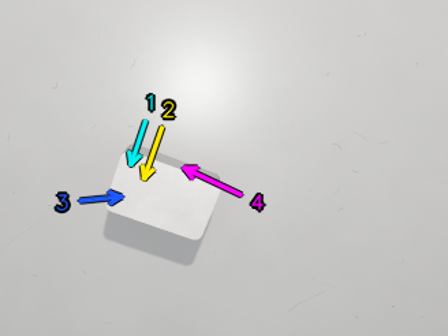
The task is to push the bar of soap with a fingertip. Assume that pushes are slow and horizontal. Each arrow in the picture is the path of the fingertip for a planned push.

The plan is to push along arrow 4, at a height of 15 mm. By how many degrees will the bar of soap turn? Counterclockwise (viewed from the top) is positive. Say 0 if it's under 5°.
31
